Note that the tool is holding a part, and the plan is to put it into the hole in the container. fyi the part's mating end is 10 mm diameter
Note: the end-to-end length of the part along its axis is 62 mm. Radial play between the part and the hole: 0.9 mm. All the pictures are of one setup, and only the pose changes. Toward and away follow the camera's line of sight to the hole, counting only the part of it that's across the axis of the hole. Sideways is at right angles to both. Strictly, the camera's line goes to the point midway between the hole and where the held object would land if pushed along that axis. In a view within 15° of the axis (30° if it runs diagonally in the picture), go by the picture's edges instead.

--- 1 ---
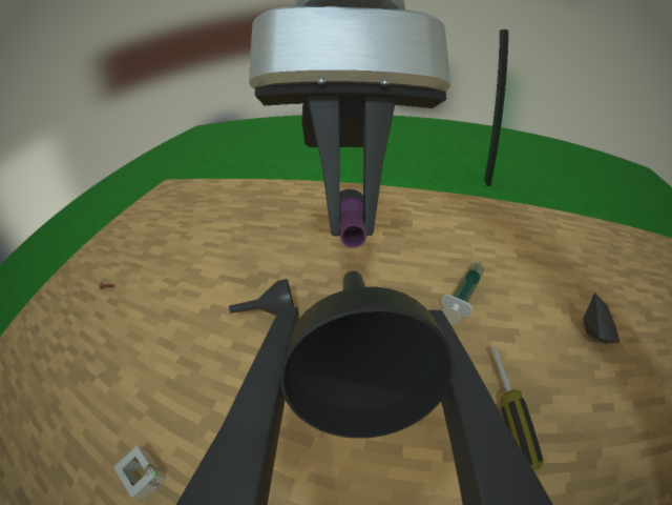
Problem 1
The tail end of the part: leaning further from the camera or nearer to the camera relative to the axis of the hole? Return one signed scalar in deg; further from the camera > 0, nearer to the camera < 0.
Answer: -12
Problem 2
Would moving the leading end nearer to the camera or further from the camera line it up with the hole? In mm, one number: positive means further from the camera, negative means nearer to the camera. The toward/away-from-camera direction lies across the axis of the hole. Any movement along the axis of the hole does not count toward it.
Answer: 0.4
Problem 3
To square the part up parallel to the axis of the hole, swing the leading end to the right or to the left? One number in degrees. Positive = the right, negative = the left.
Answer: 2
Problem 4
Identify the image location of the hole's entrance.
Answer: [353, 236]
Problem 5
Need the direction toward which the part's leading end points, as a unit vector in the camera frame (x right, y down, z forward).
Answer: [0.00, -0.27, 0.96]

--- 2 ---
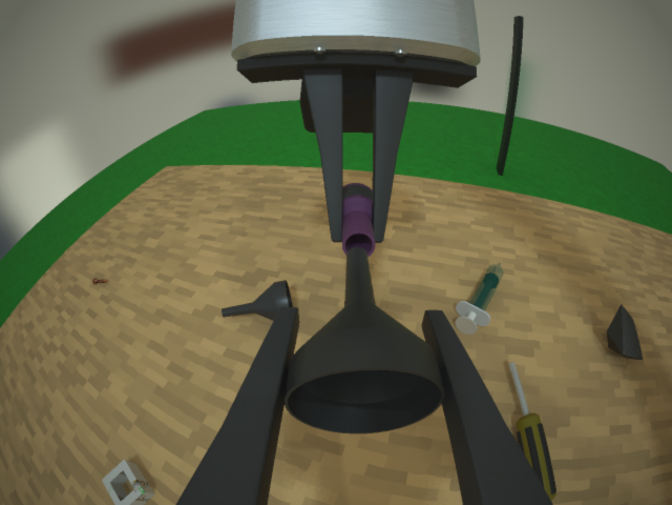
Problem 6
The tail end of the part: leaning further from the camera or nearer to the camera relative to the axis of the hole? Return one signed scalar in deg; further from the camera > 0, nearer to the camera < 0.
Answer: 4
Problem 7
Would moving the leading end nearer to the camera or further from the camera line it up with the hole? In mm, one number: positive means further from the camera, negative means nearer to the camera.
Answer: 2.0
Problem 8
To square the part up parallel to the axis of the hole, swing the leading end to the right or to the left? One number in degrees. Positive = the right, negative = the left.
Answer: 0
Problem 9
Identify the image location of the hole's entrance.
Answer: [358, 245]
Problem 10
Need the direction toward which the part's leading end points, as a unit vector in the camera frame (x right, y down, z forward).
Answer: [0.02, -0.58, 0.82]

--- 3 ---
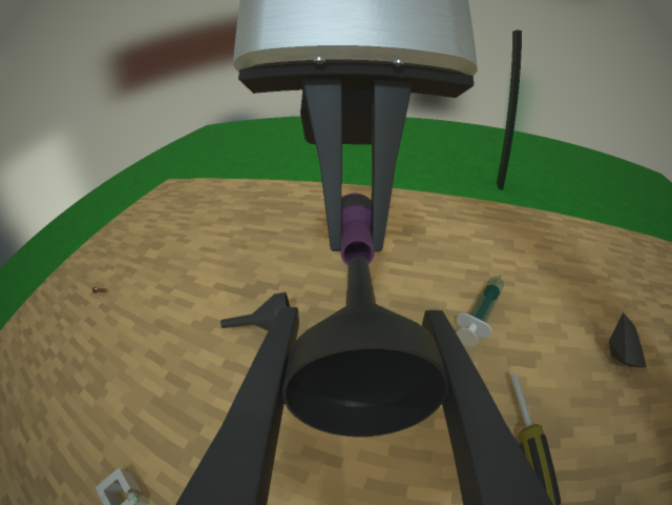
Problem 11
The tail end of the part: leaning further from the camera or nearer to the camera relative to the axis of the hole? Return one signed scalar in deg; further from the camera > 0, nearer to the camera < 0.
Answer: 0
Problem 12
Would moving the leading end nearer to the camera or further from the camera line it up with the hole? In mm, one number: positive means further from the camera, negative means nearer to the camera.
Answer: 0.0
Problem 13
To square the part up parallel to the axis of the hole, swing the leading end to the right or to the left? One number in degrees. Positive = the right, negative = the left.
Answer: 0
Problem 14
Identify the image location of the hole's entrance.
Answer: [357, 253]
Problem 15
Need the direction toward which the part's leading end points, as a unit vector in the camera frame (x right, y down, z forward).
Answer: [0.03, -0.47, 0.88]

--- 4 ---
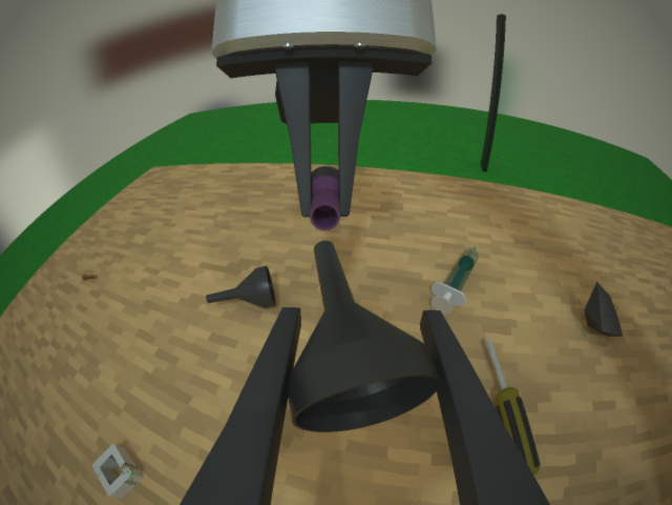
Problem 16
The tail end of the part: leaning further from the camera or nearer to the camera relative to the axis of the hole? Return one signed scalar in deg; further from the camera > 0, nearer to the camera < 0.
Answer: 10
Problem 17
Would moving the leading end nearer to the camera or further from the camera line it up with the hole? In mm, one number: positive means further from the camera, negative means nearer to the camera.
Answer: -0.3
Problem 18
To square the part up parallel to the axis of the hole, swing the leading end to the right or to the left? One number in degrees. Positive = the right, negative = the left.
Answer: 11
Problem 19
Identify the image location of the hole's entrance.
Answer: [324, 216]
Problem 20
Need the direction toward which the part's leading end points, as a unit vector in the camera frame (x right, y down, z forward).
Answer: [-0.20, -0.65, 0.74]

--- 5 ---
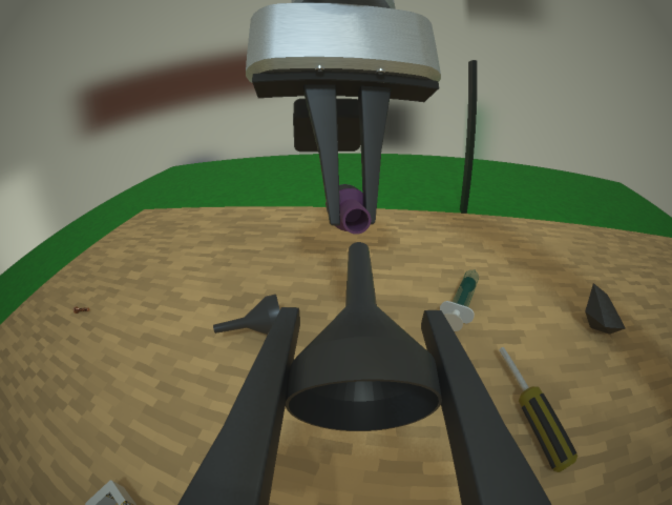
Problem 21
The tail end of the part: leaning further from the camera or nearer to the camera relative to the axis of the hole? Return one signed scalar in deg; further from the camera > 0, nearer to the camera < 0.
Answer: 14
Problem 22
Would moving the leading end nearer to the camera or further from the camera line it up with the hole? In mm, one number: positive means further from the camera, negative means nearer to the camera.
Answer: -0.2
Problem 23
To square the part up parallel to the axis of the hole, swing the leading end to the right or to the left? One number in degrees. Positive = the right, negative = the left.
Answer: -16
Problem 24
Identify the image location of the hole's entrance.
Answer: [357, 220]
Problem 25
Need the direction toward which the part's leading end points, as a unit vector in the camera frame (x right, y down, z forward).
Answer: [0.03, -0.63, 0.77]

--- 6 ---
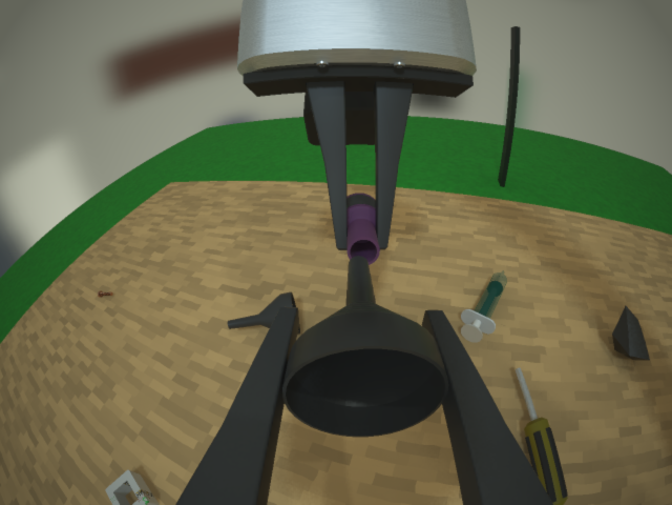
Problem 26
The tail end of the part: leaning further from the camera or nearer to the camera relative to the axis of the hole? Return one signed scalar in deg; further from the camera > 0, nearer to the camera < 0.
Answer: 0
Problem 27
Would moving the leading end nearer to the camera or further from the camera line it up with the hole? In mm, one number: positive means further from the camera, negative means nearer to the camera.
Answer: 0.9
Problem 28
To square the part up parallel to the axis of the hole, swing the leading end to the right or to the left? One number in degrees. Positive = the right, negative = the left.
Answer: 0
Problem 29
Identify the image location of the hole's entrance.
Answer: [363, 251]
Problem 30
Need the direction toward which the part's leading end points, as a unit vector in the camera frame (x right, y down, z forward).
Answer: [0.03, -0.47, 0.88]

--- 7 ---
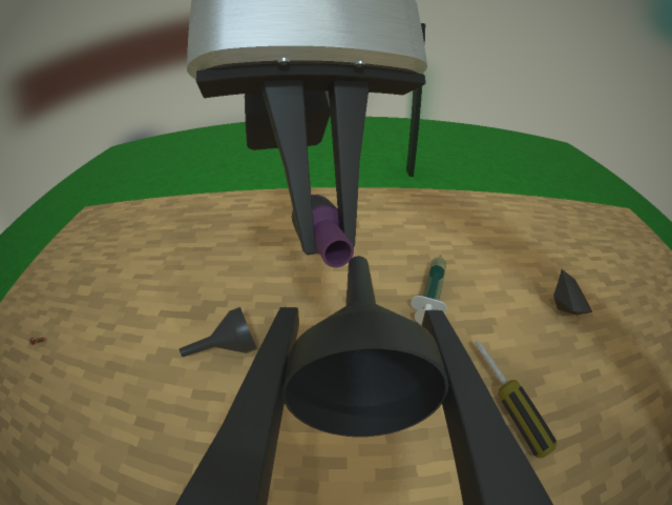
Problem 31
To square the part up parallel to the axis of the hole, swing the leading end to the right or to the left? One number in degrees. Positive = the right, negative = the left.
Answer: -16
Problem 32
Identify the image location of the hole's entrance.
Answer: [338, 253]
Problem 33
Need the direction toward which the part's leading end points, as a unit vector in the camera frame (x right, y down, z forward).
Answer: [0.03, -0.47, 0.88]

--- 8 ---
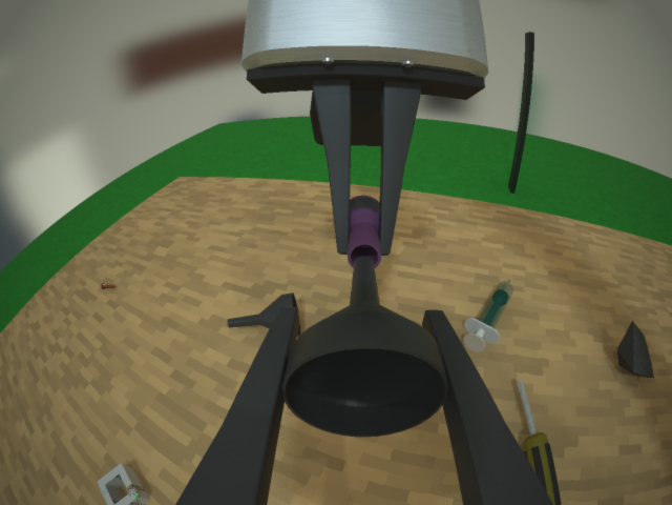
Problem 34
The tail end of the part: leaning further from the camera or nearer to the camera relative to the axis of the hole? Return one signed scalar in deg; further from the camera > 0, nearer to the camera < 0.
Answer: 0
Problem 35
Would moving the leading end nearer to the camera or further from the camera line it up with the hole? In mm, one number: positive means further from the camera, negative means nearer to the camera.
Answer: 0.5
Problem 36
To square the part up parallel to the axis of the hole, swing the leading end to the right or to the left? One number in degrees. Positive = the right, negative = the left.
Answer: 0
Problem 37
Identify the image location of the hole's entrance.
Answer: [364, 257]
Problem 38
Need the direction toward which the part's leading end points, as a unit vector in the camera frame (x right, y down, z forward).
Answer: [0.07, -0.46, 0.88]
